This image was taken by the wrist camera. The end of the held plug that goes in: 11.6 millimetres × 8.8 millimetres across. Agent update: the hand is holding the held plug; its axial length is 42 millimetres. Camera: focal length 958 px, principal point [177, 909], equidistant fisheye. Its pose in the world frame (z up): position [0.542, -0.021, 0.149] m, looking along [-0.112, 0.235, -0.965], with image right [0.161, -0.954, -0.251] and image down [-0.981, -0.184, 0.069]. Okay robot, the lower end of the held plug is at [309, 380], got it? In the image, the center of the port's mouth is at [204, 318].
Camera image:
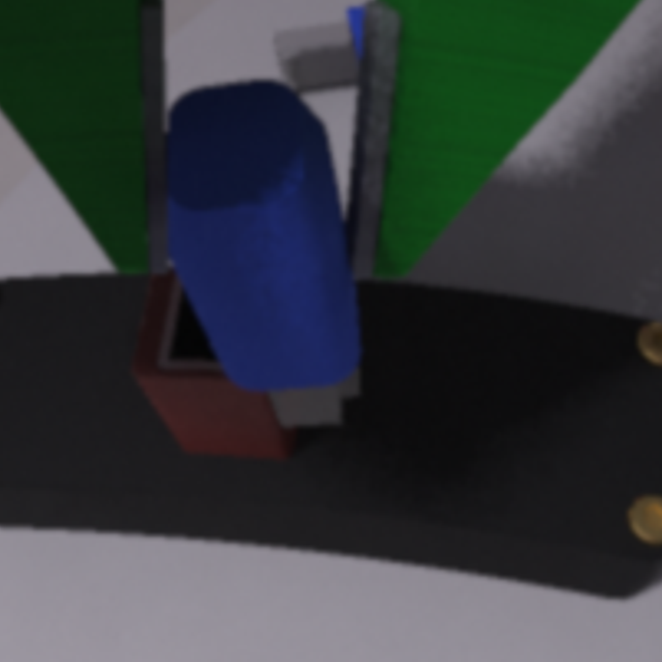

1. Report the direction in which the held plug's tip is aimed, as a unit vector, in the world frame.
[0.00, 0.00, -1.00]
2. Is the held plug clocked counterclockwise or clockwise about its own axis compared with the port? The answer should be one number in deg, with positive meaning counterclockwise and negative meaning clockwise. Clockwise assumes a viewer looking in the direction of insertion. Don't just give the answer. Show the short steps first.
Across its tip, its midline runs from [270, 383] to [348, 377]
Matched to the port, that would run from [270, 377] to [348, 383]
So it's rolled about 10° counterclockwise
So: 10
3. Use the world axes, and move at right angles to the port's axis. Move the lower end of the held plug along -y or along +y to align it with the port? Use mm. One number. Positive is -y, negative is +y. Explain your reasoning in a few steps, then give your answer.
Move right ≈ -8.7 mm, along [0.44, -0.90, 0.00]
Move to the far side ≈ 13.9 mm, along [0.90, 0.44, 0.00]
y: -8.7 × -0.9 + 13.9 × 0.44 = 13.9 mm
So: -13.9
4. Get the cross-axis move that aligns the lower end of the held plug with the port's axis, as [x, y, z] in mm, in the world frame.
[8.7, 13.9, 0.0]
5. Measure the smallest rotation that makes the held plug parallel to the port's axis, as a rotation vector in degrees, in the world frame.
[0, 0, 0]
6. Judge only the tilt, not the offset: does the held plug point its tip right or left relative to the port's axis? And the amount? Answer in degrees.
0°
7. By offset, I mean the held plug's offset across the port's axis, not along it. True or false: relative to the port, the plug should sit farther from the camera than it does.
True
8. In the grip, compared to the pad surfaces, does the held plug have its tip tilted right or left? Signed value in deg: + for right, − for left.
14
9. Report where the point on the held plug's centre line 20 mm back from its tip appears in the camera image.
[281, 287]
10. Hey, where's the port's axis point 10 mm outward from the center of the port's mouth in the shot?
[184, 275]
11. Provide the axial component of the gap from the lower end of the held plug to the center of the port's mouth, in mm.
1.9
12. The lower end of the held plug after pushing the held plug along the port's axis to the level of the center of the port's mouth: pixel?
[311, 387]
